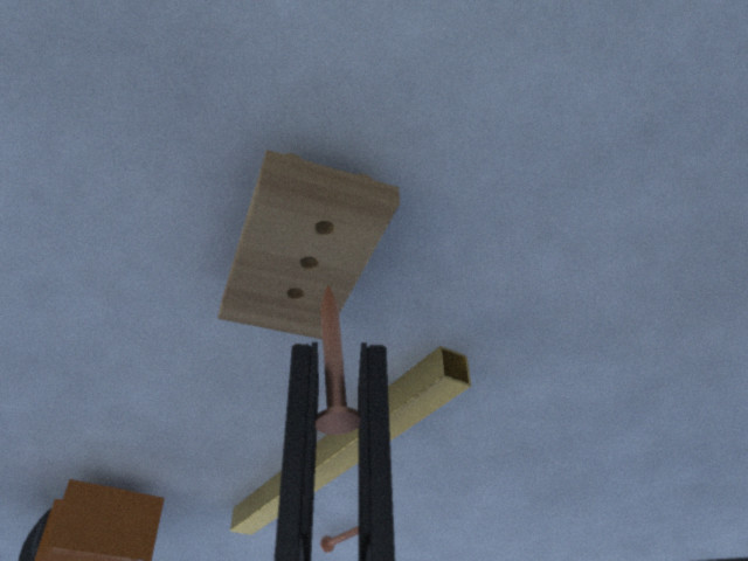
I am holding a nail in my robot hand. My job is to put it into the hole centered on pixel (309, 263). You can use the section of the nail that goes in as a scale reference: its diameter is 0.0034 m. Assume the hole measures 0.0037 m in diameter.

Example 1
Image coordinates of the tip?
(328, 285)

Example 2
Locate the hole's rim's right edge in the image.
(318, 264)

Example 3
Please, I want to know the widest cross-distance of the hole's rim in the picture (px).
18 px

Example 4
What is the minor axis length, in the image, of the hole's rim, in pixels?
12 px

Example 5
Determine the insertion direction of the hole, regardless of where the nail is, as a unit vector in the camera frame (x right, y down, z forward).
[-0.02, -0.76, 0.65]

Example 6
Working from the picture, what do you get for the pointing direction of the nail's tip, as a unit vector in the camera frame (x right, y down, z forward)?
[-0.10, -0.74, 0.66]

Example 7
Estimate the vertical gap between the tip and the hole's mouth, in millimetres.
7 mm

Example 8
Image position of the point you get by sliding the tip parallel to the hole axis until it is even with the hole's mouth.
(329, 258)

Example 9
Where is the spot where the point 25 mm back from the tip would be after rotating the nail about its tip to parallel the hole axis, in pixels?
(323, 401)

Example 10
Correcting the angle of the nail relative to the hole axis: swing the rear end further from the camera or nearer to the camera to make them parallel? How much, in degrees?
further, 2 degrees

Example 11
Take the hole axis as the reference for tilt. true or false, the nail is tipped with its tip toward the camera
false

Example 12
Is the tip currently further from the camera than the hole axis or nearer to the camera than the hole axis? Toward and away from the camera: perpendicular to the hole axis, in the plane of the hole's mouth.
nearer

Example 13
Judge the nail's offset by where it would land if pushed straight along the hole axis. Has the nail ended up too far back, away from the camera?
No

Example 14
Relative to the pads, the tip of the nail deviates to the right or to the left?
left

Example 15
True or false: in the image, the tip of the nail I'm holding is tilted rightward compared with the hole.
False

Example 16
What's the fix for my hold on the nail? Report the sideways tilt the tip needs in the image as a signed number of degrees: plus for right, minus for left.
5°

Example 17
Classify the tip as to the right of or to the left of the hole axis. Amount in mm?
right, 4 mm

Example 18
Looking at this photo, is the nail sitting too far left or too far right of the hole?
It's sitting too far right.
